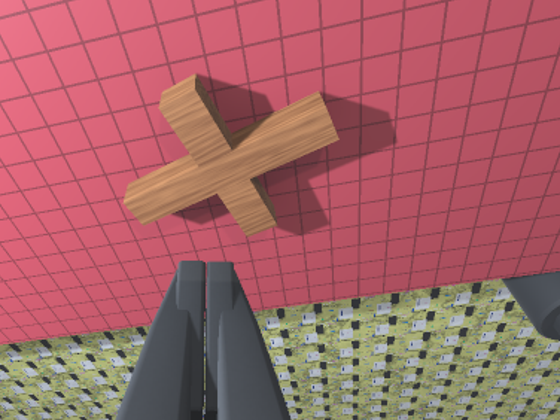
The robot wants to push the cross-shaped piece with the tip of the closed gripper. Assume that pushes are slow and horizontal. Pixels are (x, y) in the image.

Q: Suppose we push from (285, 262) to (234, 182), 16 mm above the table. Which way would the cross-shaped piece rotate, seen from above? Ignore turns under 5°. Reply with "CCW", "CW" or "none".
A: none
